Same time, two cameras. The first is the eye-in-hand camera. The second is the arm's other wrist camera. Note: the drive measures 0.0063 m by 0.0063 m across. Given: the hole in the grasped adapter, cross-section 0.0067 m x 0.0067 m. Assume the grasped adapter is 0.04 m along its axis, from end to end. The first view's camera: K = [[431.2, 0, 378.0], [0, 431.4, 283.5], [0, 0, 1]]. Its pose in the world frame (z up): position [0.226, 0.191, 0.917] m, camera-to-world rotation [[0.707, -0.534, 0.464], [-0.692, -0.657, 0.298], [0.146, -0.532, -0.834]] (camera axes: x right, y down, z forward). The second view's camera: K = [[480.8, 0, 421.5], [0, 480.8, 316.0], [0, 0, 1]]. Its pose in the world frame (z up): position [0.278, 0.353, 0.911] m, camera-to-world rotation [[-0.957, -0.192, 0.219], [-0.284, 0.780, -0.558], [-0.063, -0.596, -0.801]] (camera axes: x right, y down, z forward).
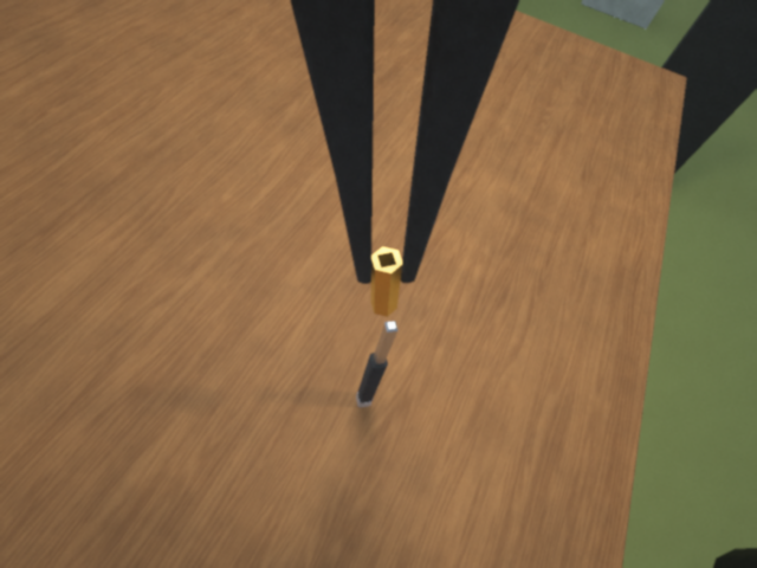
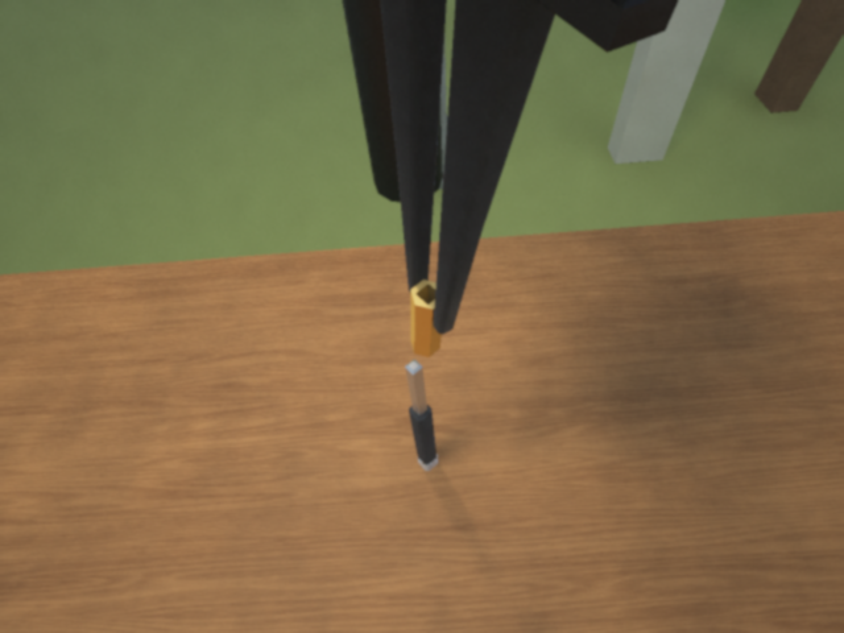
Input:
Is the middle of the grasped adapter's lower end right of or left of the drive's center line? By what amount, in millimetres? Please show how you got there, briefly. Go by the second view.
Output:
Lower end at [425, 344], drive at [413, 365]
Gap along the axis ≈ 27.2 mm
Pushed straight on, it lands at [428, 375]
Its miss has a component of 13.7 px right
Scale that way ≈ 2.06 px/mm
Offset = 13.7 / 2.06 = 6.7 mm
=> right, 6.7 mm
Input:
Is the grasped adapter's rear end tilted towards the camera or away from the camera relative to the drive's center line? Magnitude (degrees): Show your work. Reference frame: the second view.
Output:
Lower end at [425, 344]
30 mm back along its center line: [427, 308]
If it were straight, that would be at [420, 301]
The difference has a component of 6.5 px towards the camera
At about 2.05 px/mm, that's 6.5 / 2.05 = 3.2 mm
Its rear end leans asin(3.2 / 30) = 6° that way, so its lower end points away from the camera
=> towards, 6°
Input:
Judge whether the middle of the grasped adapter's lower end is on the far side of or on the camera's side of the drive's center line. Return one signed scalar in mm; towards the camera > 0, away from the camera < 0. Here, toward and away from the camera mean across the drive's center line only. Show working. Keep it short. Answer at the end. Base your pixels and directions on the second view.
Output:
The second view: lower end at [425, 344], drive at [413, 365]
The first view: lower end at [383, 305], drive at [391, 325]
Let g be the gap along the axis, d the offset away from the second view's camera, and s the offset to the right in the second view
s ≈ 6.6 mm
In the second view it looks 8.2 mm out along the axis: 0.52 g + 0.86 d - 0.02 s = 8.2
In the first view it looks -7.1 mm across the axis (right is positive): 1.0 d - 0.06 s = -7.1
Solving: g = 27.1 mm, d = -6.7 mm
=> +6.7
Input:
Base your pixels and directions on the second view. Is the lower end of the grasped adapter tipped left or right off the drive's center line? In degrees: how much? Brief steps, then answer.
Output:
Lower end at [425, 344]
30 mm back along its center line: [427, 308]
If it were straight, that would be at [420, 301]
The difference has a component of 5.6 px right
At about 2.6 px/mm, that's 5.6 / 2.6 = 2.2 mm
Its rear end leans asin(2.2 / 30) = 4° that way, so its lower end points left
=> left, 4°
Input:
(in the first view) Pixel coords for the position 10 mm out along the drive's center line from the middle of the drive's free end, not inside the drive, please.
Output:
[395, 316]
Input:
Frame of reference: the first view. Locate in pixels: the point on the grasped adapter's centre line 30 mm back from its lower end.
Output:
[386, 272]
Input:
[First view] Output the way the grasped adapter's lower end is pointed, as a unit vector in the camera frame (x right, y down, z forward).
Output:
[-0.02, 0.52, 0.86]
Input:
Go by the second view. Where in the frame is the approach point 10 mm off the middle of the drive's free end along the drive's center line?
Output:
[411, 354]
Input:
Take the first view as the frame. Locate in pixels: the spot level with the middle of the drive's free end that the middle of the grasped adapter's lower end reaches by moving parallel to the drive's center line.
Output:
[376, 330]
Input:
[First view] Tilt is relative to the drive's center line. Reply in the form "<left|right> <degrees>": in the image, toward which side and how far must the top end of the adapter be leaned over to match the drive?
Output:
right 6
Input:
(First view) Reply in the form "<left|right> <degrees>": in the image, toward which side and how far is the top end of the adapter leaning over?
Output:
left 6
